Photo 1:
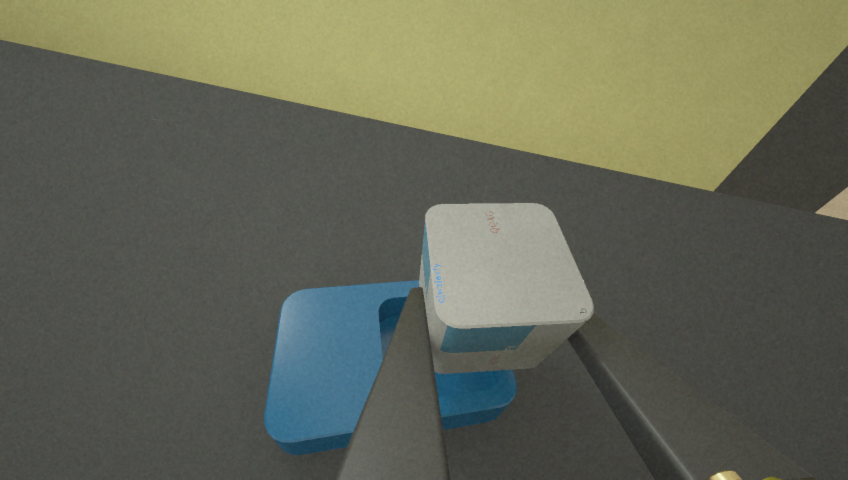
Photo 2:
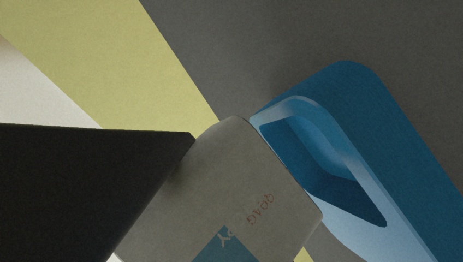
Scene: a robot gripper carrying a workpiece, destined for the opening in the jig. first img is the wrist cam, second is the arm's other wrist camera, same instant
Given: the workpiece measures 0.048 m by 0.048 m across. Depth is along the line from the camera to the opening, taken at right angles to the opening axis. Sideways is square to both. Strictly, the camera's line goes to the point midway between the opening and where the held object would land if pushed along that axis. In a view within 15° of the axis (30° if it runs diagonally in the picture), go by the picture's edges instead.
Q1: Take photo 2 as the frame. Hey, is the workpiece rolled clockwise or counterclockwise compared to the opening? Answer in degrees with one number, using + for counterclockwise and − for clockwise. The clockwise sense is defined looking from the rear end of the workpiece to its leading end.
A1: -5
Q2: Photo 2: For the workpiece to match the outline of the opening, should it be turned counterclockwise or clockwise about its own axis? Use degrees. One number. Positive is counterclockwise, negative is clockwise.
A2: 5
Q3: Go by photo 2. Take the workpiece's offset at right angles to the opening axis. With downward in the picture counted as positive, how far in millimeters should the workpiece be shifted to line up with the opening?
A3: +15 mm
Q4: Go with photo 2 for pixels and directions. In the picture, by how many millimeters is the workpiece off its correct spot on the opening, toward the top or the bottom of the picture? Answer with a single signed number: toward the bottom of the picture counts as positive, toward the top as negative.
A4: -15 mm
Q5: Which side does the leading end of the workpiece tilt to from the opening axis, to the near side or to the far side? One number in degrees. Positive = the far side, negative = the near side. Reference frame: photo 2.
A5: 5
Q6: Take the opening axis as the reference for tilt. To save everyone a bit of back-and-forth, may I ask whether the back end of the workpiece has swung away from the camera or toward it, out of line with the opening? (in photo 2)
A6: Toward
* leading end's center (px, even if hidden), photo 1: (476, 314)
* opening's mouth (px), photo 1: (435, 339)
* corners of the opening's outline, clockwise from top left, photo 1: (377, 299), (472, 290), (505, 387), (386, 405)
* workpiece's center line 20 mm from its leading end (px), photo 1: (486, 292)
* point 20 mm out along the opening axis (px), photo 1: (442, 316)
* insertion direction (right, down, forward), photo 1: [-0.11, 0.70, 0.70]
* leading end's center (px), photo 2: (255, 162)
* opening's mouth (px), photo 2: (305, 165)
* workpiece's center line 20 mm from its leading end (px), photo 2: (222, 197)
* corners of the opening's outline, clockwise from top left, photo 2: (255, 126), (306, 111), (398, 236), (305, 192)
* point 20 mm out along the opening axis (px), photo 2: (274, 194)
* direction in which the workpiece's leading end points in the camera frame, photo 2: [0.71, -0.65, 0.28]
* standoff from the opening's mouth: 18 mm
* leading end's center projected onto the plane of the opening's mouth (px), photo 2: (284, 137)
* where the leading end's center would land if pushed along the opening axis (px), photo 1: (467, 334)
